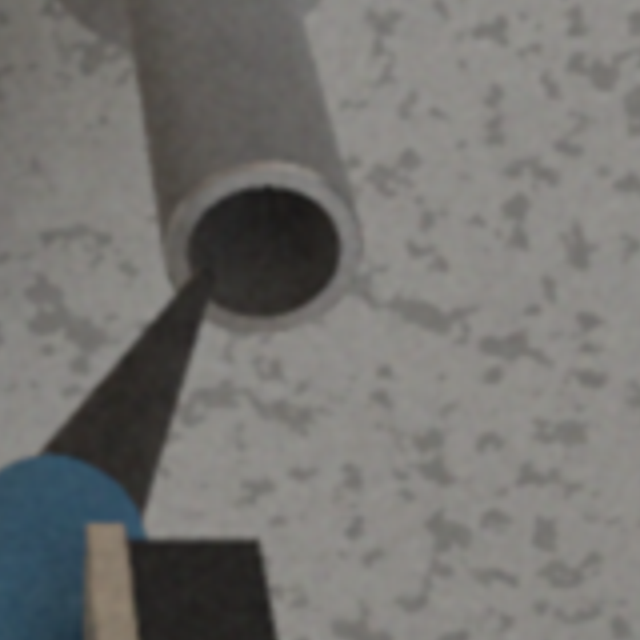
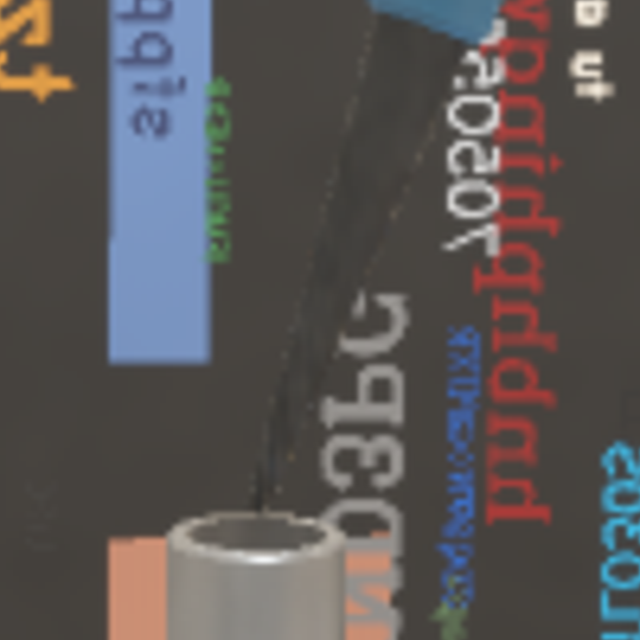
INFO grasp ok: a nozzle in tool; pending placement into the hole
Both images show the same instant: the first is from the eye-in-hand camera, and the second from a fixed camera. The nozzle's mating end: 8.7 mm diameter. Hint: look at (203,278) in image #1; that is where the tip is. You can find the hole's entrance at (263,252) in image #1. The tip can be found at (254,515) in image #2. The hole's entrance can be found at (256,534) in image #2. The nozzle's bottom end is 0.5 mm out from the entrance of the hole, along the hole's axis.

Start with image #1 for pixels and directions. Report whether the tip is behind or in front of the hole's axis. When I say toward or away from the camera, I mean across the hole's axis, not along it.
Behind
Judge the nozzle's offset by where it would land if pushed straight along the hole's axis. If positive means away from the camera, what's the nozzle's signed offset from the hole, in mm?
+1.0 mm
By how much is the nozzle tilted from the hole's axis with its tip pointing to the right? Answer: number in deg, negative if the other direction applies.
+14
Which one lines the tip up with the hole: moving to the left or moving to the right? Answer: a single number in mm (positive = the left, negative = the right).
-4.9
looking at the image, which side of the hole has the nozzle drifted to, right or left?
left
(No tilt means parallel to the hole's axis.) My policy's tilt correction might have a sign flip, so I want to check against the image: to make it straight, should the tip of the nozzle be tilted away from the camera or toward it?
The tip should be tilted toward the camera.
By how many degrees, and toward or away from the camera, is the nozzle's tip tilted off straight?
16 degrees, away from the camera.
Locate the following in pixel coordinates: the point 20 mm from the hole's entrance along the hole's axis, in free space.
(299,415)
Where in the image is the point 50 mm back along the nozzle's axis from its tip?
(40,576)
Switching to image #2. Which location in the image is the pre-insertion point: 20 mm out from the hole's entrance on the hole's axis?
(259,307)
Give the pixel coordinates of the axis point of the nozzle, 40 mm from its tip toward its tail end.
(404,81)
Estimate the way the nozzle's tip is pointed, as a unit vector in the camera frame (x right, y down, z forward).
[-0.33, 0.95, 0.00]
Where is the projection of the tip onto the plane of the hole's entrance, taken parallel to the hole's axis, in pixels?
(254,520)
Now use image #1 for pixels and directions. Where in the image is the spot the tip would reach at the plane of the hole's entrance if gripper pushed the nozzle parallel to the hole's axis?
(203,274)
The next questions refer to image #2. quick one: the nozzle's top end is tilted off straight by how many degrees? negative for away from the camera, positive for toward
-12°
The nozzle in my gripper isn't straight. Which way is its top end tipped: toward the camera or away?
Away from the camera.
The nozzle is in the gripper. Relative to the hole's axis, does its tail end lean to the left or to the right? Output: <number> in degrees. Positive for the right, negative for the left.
+18
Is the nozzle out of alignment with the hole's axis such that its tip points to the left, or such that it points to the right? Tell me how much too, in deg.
Left, 18°
